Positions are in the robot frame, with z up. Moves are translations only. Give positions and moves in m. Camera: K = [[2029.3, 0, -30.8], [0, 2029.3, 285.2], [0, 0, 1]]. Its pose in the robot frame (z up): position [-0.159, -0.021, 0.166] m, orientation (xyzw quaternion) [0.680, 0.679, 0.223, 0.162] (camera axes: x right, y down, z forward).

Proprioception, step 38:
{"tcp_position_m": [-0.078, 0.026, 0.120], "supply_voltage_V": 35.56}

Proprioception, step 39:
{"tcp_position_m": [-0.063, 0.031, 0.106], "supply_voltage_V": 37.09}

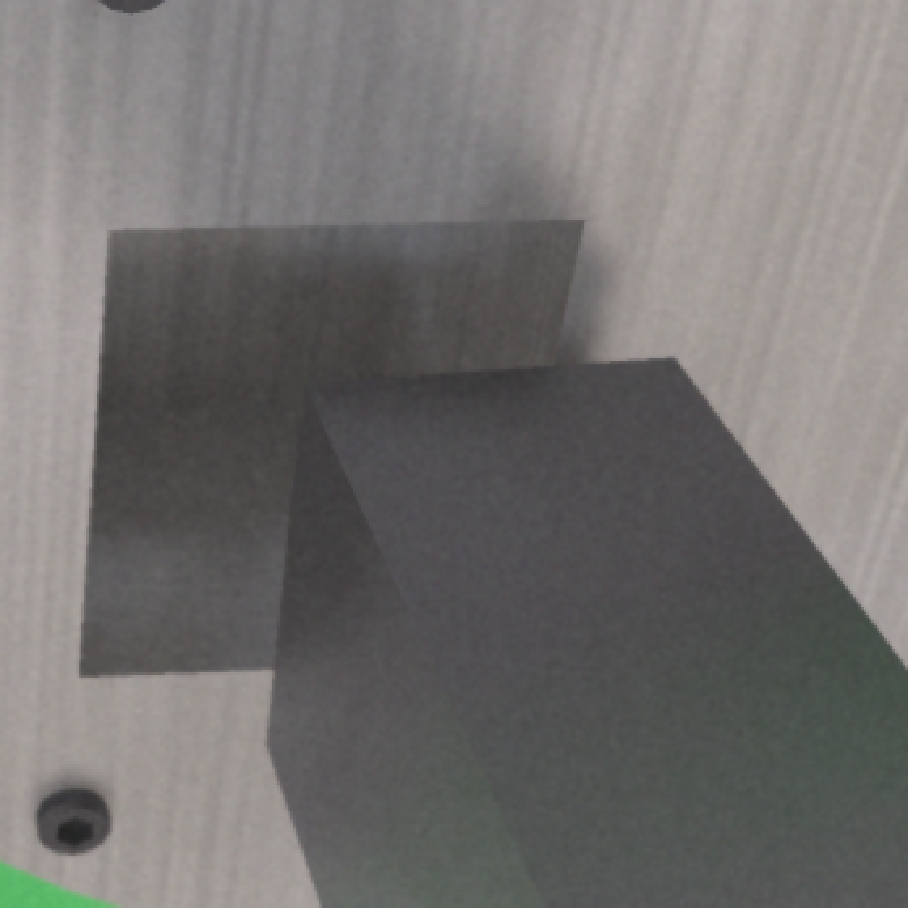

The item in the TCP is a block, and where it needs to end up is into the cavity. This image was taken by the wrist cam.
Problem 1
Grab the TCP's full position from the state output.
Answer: [-0.063, 0.031, 0.106]

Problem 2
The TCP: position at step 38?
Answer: [-0.078, 0.026, 0.120]

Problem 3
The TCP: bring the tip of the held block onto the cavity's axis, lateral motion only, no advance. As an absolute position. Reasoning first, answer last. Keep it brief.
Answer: Now at [-0.063, 0.031, 0.106]
Move by [-0.004, -0.010, 0.000]
x: -0.063 - 0.004 = -0.067
y: 0.031 - 0.010 = 0.021
z: 0.106 + 0.000 = 0.106
Final answer: [-0.067, 0.021, 0.106]

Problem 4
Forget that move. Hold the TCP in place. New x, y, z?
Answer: [-0.063, 0.031, 0.106]
